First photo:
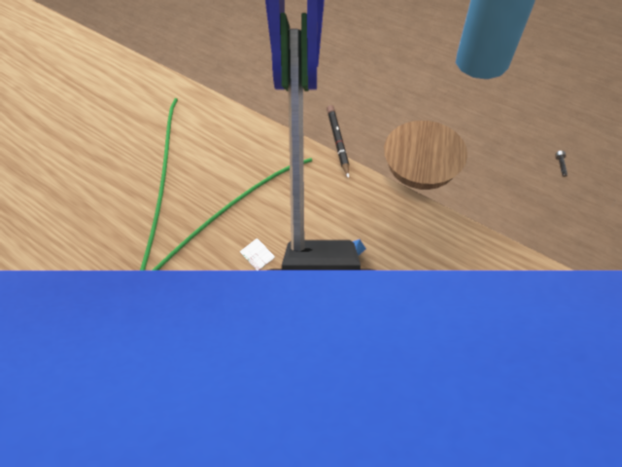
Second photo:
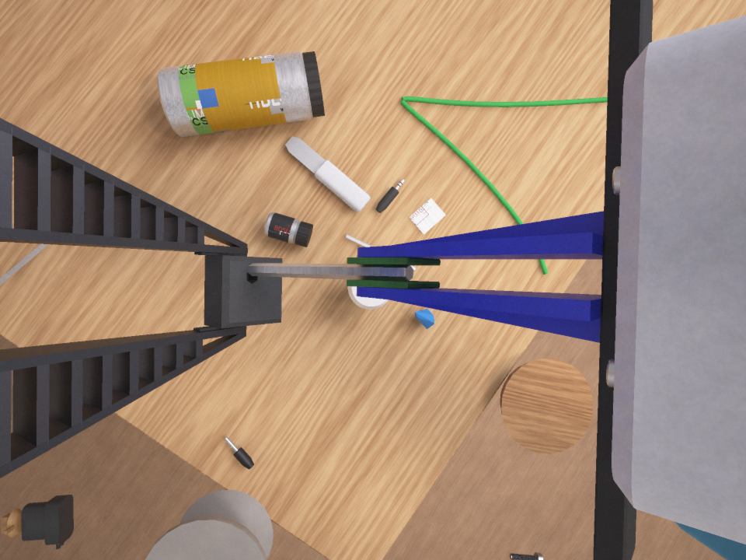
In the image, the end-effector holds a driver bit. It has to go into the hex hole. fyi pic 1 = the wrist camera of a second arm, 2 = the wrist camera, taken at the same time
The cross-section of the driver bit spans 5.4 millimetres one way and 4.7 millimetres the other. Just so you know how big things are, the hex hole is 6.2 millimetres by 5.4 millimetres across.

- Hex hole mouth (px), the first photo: [305, 249]
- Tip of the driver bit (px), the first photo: [297, 249]
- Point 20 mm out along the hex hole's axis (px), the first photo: [304, 200]
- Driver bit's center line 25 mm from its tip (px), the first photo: [297, 187]
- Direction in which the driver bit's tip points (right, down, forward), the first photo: [0.00, 0.97, 0.24]
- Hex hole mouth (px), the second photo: [252, 276]
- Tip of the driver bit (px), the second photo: [252, 269]
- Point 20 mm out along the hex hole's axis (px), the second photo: [281, 277]
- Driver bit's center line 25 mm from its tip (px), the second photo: [289, 270]
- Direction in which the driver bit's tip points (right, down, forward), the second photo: [-0.77, -0.03, 0.64]
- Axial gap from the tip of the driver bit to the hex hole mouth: 0 mm
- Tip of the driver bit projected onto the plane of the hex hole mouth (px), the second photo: [251, 269]
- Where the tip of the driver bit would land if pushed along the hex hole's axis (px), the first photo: [297, 250]

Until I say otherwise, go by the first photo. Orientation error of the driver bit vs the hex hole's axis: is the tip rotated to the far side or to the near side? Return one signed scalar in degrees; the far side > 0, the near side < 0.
0

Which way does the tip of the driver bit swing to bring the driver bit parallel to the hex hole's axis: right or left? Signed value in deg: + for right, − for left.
0

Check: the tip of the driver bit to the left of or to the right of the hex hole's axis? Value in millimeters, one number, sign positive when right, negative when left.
-3
